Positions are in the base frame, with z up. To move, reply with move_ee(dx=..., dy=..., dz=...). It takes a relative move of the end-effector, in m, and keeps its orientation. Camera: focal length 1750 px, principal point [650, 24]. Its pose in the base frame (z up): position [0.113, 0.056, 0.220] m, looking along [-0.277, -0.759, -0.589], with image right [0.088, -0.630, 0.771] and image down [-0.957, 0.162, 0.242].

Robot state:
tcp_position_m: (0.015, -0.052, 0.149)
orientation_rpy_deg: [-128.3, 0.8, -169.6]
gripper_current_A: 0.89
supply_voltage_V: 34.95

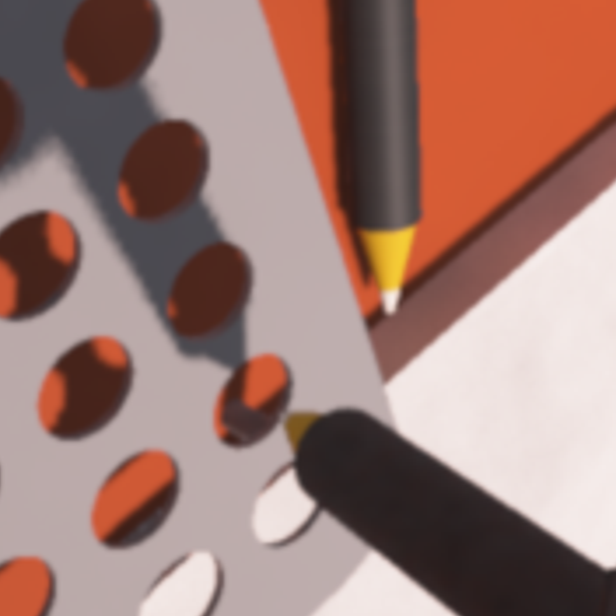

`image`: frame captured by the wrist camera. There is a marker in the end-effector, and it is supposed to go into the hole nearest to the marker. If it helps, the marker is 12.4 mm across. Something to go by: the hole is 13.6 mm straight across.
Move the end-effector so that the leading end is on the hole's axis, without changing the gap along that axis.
move_ee(dx=-0.002, dy=-0.002, dz=0.000)
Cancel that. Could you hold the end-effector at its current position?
move_ee(dx=0.000, dy=0.000, dz=0.000)
